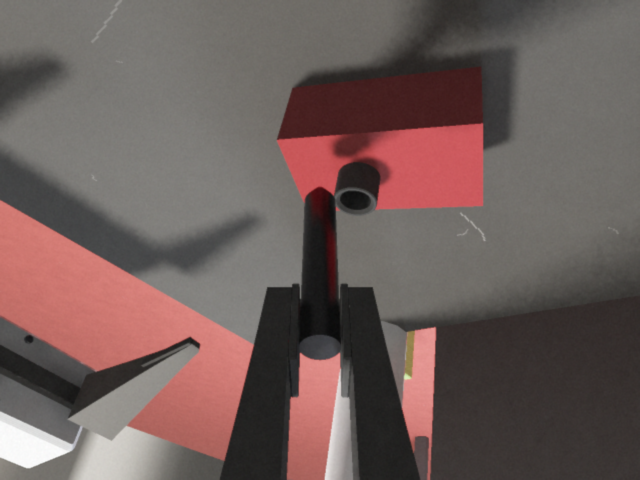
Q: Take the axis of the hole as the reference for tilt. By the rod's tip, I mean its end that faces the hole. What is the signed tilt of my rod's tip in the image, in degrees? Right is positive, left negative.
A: -8°
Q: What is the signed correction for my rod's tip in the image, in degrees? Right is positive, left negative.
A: 8°
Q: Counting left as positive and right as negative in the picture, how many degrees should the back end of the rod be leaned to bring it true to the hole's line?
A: 8°
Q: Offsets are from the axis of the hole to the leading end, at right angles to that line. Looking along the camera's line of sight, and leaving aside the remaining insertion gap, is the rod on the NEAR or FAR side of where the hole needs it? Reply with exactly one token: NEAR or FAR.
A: NEAR
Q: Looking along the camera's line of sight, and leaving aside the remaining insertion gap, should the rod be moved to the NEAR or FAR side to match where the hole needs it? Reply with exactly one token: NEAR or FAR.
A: FAR
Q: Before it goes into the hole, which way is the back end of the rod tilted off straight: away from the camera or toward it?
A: The back end is tilted 15° toward the camera.
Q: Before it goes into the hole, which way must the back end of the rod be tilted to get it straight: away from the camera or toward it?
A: The back end must be tilted 15° away from the camera.
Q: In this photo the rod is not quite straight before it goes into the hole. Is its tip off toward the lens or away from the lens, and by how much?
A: Away from the lens, 15°
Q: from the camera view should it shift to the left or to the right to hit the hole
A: to the right
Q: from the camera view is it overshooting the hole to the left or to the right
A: to the left
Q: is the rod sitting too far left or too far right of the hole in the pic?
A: too far left
